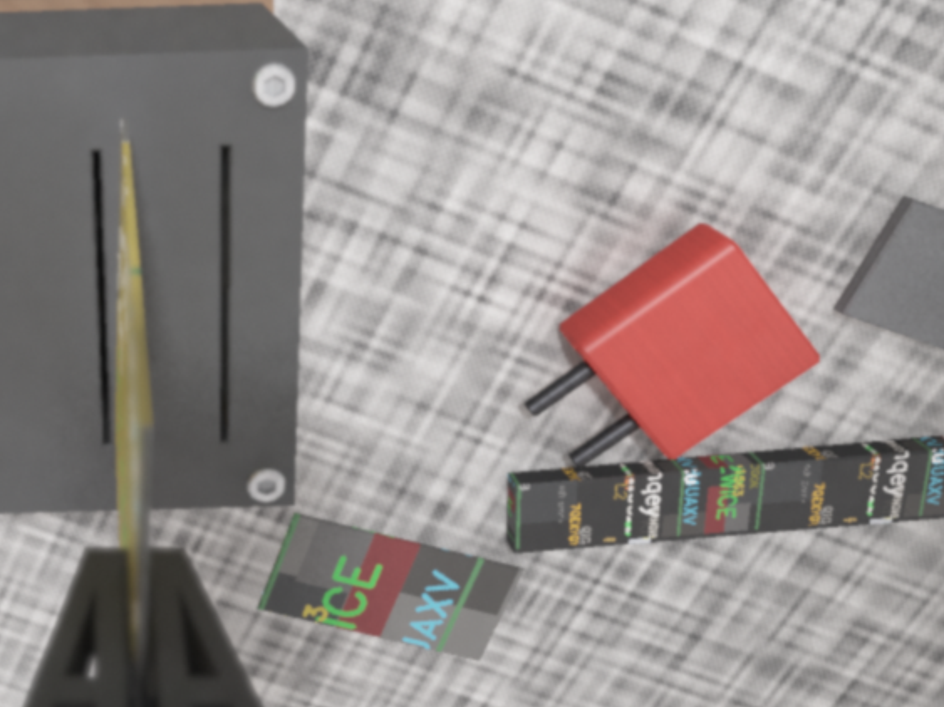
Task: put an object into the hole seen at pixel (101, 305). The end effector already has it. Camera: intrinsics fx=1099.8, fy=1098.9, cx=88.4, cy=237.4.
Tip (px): [120, 279]
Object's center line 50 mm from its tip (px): [128, 456]
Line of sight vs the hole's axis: 23°
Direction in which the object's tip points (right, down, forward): [0.01, -0.39, 0.92]
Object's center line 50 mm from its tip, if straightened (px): [128, 437]
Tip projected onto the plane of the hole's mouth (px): [119, 260]

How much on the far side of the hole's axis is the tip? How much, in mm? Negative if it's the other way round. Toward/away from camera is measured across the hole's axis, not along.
-8.1

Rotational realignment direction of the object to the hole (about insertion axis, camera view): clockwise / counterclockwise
counterclockwise

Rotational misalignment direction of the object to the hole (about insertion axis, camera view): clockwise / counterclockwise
clockwise

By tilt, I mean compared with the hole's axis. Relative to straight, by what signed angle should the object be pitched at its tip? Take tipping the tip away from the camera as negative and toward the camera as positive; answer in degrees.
-3°

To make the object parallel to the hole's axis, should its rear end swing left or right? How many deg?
0°

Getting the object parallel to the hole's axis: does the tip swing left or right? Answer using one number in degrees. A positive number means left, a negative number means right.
0
